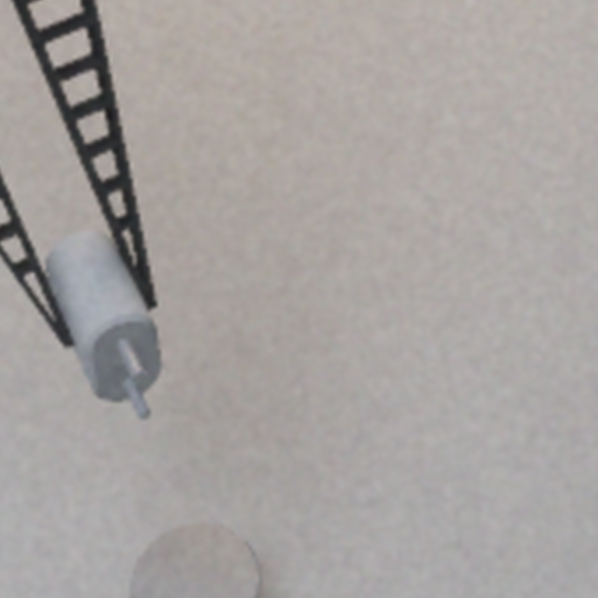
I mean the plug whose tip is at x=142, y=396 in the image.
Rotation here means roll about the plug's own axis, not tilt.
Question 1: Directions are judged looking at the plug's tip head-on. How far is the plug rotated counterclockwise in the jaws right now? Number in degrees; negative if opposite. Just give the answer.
-6

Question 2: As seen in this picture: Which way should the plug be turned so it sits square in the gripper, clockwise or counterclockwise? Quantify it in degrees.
Counterclockwise, 6°

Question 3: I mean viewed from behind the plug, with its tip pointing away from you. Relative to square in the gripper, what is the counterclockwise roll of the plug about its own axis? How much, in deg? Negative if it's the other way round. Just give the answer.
6
